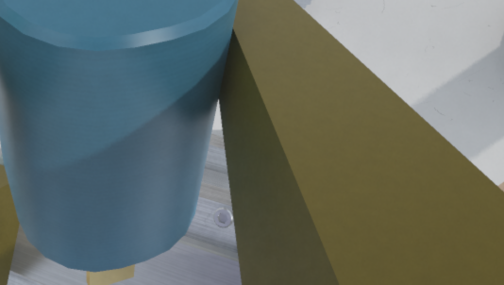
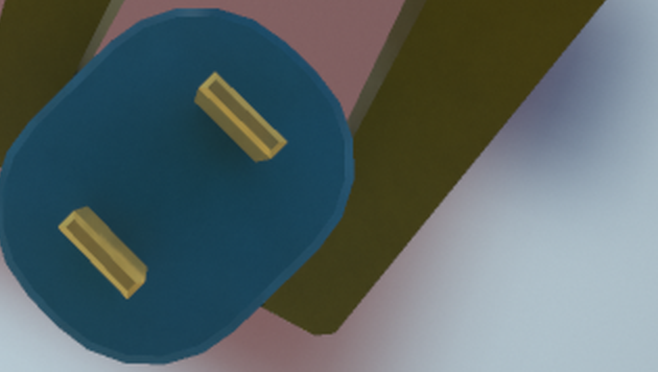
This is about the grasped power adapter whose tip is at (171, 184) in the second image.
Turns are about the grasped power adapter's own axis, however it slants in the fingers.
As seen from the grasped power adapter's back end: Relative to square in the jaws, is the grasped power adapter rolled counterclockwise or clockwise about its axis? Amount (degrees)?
counterclockwise, 18°

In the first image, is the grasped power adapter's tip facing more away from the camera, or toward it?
away

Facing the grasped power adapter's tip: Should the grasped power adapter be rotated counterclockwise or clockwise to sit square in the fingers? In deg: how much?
counterclockwise, 18°
